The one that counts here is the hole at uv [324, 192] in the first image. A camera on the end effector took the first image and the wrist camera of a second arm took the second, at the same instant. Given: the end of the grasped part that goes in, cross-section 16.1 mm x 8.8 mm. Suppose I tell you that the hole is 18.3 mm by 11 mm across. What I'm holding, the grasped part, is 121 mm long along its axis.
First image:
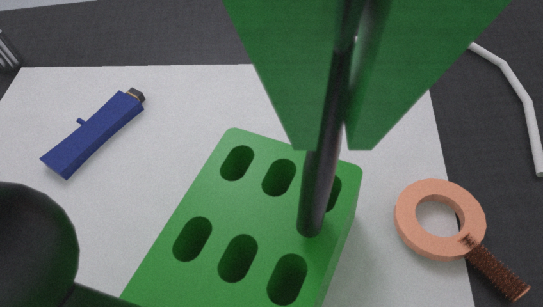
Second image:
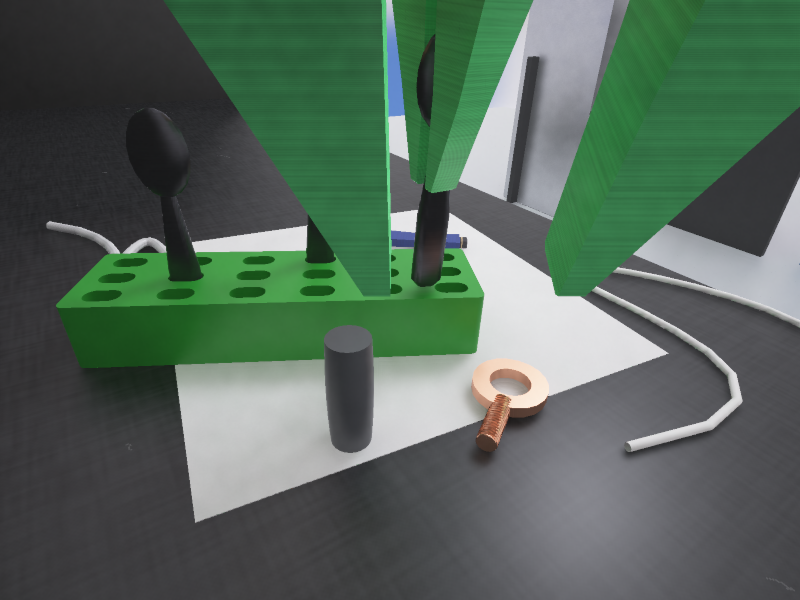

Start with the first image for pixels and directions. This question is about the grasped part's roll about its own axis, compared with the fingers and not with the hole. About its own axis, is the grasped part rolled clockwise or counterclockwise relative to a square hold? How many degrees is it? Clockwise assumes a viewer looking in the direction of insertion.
16 degrees clockwise
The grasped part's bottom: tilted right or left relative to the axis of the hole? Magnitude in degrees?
5 degrees left
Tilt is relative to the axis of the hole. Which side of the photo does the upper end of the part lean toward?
The right.
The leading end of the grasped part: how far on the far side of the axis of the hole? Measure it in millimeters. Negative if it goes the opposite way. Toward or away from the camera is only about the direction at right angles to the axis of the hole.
-13.5
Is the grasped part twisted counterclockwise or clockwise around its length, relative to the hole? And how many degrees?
8 degrees counterclockwise
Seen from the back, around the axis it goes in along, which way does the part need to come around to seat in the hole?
Clockwise
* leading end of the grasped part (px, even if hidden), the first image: (310, 221)
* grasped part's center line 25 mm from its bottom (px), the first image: (316, 185)
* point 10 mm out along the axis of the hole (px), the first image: (324, 178)
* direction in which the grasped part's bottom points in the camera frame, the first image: [0.00, 0.58, 0.82]
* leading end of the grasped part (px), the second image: (425, 283)
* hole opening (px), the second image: (451, 287)
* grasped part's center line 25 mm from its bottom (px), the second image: (430, 242)
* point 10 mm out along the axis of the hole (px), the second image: (452, 270)
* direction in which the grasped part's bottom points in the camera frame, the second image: [-0.07, 0.82, 0.57]
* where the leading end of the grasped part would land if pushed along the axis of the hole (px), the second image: (424, 288)
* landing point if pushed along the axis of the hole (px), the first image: (310, 224)
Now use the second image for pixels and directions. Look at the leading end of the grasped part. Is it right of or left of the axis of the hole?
left
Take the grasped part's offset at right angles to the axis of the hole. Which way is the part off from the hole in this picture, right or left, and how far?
Left, 14.1 mm
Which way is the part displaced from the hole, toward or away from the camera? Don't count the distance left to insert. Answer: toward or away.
toward
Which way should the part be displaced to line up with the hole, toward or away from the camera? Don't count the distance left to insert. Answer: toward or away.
away
